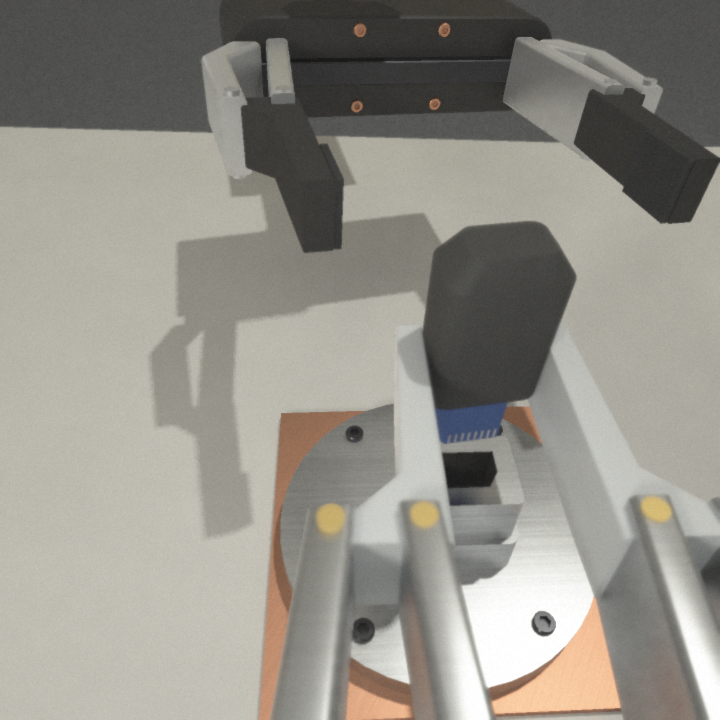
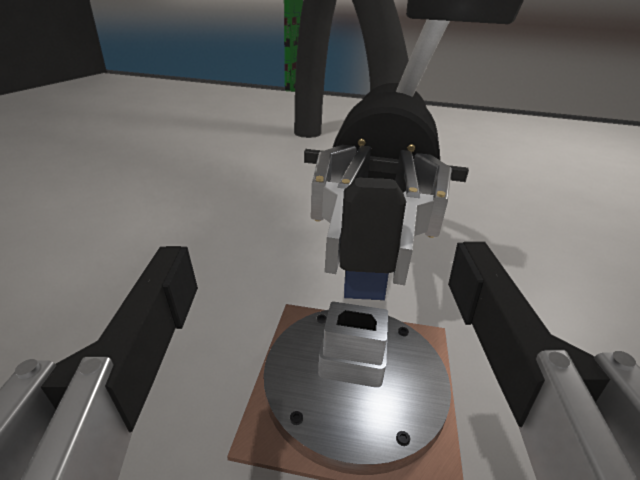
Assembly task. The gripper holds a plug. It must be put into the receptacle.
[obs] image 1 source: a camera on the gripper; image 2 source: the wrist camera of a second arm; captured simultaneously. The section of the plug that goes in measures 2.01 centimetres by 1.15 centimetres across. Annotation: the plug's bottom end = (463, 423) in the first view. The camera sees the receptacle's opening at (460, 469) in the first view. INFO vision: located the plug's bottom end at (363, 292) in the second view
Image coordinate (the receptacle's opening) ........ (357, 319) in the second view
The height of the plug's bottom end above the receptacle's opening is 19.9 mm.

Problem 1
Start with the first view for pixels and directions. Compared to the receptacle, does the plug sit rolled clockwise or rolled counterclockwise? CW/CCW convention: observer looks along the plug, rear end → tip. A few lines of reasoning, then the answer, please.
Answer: Across its tip, its midline runs from (427, 428) to (499, 418)
Matched to the receptacle, that would run from (426, 424) to (501, 422)
So it's rolled about 8° counterclockwise
Answer: Counterclockwise
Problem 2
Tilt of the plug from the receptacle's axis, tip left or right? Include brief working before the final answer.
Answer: Tip at (463, 423)
50 mm back along its center line: (501, 274)
If it were straight, that would be at (495, 267)
The difference has a component of 6.6 px right
At about 5.02 px/mm, that's 6.6 / 5.02 = 1.3 mm
Its rear end leans asin(1.3 / 50) = 1° that way, so its tip points left
Answer: Left
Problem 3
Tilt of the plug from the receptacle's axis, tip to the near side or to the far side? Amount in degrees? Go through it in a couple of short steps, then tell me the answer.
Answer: If it were straight, the plug would be seen about 40° from end-on
It's seen about 38° from end-on
Its rear end leans 40 - 38 = 2° to the near side, so its tip points to the far side
Answer: Far side, 2°
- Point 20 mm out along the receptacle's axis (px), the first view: (470, 425)
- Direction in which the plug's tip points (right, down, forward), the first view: [-0.02, 0.68, 0.73]
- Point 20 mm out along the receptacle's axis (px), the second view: (360, 290)
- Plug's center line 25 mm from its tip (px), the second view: (368, 249)
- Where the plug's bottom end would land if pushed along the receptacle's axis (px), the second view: (360, 321)
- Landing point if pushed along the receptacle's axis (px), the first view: (454, 467)
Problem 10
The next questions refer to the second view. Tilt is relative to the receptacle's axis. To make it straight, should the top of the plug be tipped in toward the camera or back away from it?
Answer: It should be tipped 3 degrees in toward the camera.
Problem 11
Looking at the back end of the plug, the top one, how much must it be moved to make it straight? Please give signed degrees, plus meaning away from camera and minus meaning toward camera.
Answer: -3°
